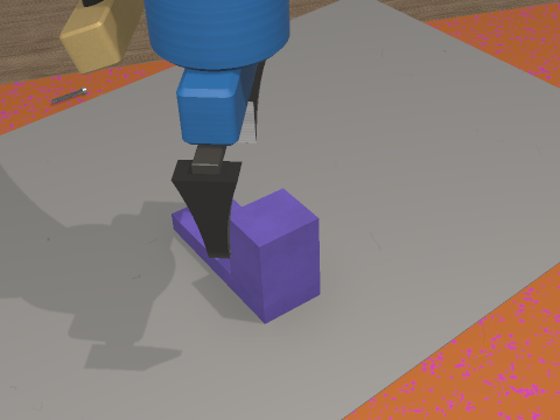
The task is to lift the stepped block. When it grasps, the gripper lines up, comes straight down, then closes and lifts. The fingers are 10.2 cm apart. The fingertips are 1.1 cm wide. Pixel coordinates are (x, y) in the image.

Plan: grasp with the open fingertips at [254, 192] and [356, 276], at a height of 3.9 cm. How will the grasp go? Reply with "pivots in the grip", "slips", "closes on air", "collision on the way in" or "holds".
holds
